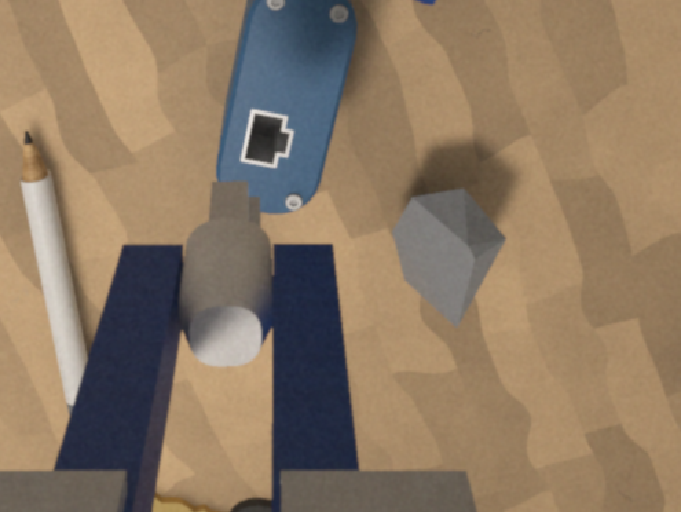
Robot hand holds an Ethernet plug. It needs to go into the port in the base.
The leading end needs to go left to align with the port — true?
No

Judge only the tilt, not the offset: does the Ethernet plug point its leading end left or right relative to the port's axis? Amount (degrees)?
2° left

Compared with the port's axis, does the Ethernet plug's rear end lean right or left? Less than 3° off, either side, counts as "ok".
ok

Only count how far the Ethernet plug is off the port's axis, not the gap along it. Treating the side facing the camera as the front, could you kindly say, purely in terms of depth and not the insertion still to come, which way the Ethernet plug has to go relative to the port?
Toward the back

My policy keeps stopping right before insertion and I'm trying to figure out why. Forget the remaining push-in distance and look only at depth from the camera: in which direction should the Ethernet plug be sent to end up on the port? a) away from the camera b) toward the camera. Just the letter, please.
a

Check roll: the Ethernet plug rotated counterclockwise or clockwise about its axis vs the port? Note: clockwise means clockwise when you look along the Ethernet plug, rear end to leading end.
Counterclockwise

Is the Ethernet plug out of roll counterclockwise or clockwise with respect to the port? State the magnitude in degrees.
12° counterclockwise

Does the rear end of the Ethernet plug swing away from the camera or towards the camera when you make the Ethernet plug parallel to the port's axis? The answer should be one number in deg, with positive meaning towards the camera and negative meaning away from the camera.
1

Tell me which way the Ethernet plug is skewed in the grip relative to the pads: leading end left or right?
Left

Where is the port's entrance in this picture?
(263, 138)

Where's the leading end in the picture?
(230, 208)

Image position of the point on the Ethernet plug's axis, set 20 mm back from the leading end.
(228, 272)

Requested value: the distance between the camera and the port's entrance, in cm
20.8 cm

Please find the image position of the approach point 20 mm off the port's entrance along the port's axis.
(262, 179)

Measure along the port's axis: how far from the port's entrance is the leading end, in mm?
44 mm

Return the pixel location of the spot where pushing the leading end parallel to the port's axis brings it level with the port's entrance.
(240, 112)
